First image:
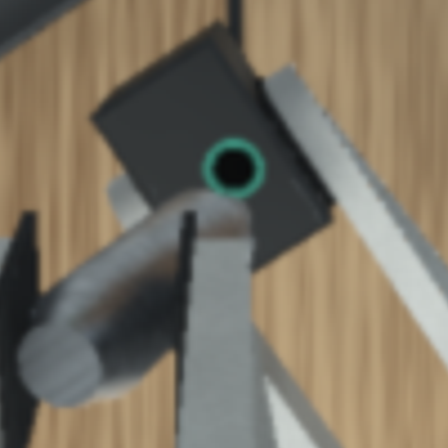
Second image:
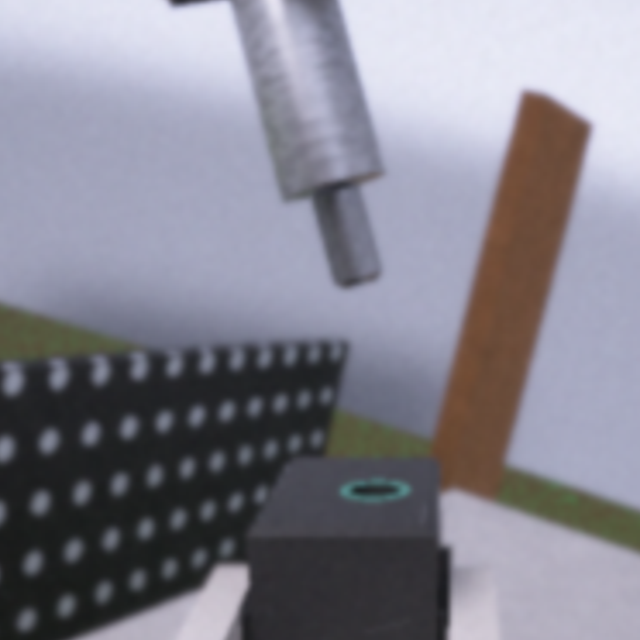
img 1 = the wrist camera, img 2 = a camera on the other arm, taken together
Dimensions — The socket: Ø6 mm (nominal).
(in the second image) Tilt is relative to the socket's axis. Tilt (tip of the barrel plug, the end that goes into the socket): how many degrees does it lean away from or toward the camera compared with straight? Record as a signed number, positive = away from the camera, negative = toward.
-7°

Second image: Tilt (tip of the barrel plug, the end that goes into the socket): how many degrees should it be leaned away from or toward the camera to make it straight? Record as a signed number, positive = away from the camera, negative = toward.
7°

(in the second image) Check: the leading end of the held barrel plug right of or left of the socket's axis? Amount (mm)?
left, 1.2 mm

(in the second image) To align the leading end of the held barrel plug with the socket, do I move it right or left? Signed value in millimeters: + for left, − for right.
-1.2

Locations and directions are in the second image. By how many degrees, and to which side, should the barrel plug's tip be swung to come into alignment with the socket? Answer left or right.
14 degrees, left
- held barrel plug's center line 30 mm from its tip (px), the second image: (290, 22)
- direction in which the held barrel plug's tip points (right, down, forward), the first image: [0.26, -0.22, 0.94]
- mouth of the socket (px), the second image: (375, 490)
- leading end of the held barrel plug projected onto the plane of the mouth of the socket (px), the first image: (233, 182)
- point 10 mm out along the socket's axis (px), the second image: (373, 403)
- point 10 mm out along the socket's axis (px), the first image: (232, 181)
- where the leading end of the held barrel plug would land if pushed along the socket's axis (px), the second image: (364, 494)
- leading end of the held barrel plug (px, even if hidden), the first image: (229, 216)
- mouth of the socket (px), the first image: (234, 169)
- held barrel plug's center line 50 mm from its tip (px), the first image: (63, 362)
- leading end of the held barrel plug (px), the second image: (360, 284)
